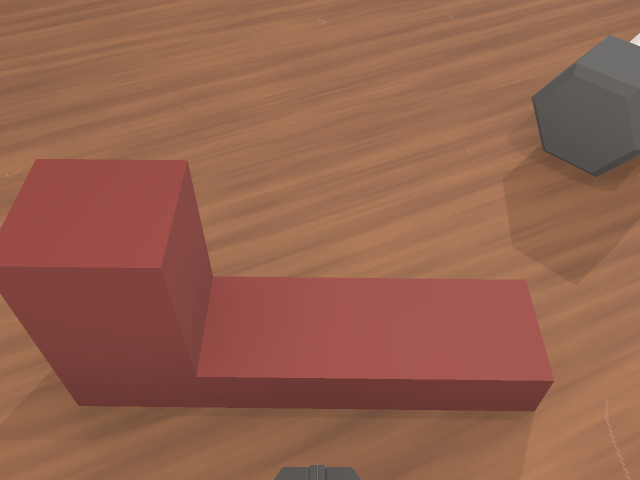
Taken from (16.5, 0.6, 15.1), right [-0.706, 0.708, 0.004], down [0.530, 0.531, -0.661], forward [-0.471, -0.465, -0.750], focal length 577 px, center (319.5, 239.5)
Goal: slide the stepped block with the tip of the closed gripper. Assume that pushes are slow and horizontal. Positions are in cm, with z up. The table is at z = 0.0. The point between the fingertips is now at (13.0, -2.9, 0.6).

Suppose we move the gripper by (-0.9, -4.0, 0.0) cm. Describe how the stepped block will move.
It slides along with almost no turn.
